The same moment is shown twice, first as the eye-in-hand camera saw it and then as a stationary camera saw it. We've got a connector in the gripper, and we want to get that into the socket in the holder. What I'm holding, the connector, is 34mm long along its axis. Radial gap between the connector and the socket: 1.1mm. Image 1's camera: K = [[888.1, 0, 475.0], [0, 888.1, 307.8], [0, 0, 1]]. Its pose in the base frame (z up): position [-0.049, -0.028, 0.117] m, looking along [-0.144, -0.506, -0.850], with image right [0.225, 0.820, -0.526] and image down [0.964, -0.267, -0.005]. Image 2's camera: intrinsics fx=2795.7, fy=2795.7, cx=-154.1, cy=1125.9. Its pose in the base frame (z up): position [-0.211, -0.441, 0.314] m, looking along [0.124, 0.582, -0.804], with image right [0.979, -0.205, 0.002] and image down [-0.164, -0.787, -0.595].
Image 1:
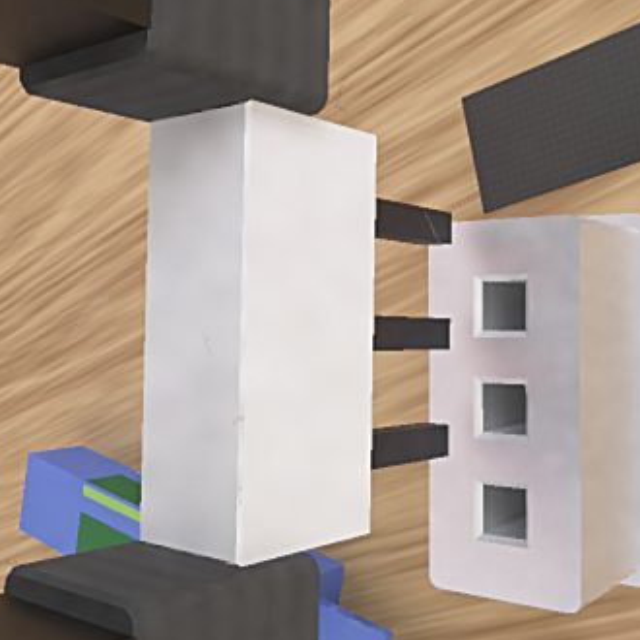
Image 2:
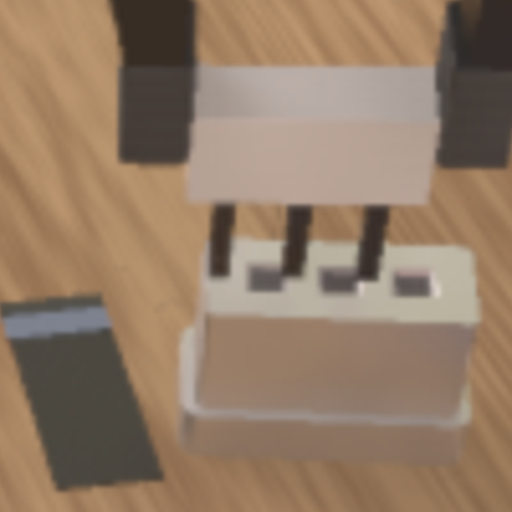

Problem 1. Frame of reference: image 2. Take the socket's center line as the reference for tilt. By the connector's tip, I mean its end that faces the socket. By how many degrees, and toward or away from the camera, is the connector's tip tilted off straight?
3 degrees, away from the camera.

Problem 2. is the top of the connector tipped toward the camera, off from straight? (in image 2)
yes

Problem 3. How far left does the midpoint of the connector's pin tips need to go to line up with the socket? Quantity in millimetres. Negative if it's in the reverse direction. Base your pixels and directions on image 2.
-8.0

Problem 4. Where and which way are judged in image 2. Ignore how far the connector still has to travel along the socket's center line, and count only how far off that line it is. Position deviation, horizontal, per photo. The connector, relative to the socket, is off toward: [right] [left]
Left

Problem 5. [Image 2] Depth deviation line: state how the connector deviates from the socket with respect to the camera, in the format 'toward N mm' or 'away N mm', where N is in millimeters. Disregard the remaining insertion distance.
toward 6.6 mm

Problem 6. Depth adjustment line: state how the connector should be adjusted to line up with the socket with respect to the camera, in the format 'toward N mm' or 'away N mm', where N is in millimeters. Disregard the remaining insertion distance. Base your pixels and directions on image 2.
away 6.6 mm
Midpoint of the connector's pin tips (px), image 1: (437, 333)
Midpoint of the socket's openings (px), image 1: (500, 409)
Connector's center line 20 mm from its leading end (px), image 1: (311, 332)
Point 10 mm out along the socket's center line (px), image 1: (453, 417)
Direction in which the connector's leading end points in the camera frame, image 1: [0.57, 0.03, 0.82]
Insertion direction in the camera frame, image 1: [0.53, 0.00, 0.85]
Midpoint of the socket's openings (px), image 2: (340, 280)
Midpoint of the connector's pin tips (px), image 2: (292, 272)
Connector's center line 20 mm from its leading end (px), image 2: (305, 168)
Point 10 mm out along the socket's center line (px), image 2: (349, 228)
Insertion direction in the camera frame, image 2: [0.00, 0.59, 0.80]
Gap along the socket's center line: 5.1 mm
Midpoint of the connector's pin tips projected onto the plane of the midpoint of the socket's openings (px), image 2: (288, 298)
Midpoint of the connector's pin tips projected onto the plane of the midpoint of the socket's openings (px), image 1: (461, 333)

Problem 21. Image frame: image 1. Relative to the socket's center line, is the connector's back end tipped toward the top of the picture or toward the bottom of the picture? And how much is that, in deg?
2° up

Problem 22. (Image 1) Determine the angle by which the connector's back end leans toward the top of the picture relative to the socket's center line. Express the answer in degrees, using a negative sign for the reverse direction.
2

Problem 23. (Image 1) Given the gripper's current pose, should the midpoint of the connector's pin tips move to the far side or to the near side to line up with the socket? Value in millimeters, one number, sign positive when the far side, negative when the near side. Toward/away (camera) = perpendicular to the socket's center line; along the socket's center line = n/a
-4.3

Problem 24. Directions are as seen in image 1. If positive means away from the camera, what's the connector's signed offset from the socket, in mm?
+4.3 mm

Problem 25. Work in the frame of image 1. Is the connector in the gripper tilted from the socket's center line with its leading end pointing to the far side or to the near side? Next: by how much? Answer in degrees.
3° to the near side
